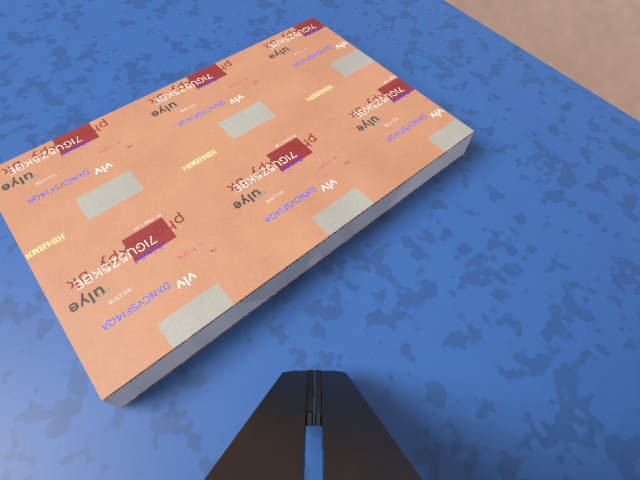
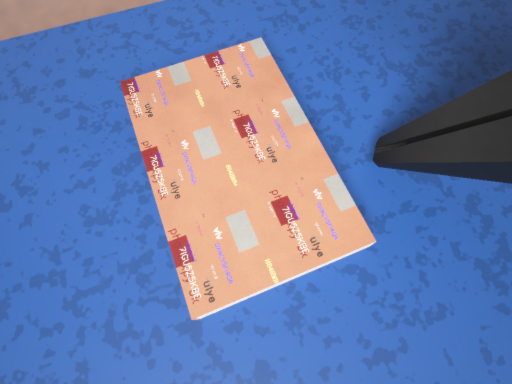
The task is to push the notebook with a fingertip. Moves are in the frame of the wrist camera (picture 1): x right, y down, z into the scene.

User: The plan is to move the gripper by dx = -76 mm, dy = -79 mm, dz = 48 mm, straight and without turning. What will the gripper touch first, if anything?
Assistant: The notebook
